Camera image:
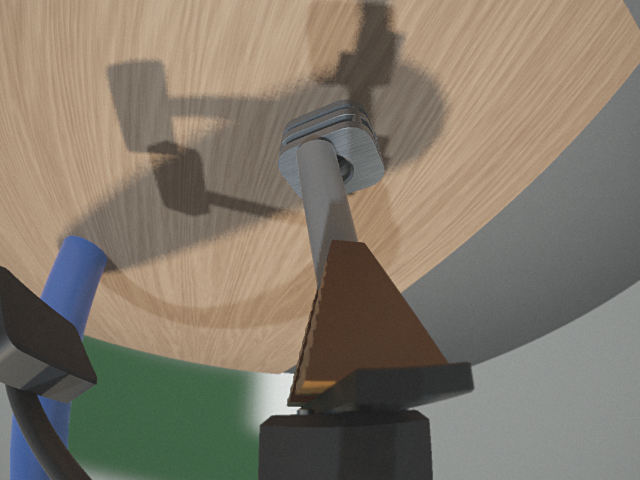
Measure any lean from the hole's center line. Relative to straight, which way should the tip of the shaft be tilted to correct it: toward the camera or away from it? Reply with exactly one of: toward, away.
away
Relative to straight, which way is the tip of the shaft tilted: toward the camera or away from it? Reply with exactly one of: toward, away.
toward
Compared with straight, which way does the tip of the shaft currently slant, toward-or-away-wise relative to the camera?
Toward the camera
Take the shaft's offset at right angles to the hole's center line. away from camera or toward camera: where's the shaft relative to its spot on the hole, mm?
toward camera, 17.6 mm
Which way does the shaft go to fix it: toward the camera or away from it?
Away from the camera, 17.6 mm.
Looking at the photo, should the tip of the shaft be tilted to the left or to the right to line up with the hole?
To the right.
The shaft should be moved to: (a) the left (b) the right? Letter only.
b
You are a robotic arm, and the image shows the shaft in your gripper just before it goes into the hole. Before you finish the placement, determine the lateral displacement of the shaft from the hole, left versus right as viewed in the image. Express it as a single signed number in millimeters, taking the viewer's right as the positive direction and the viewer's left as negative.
-9.0 mm
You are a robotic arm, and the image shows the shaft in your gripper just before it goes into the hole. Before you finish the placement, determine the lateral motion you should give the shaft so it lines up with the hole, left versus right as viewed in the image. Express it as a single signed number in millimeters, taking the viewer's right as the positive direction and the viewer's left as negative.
+9.0 mm
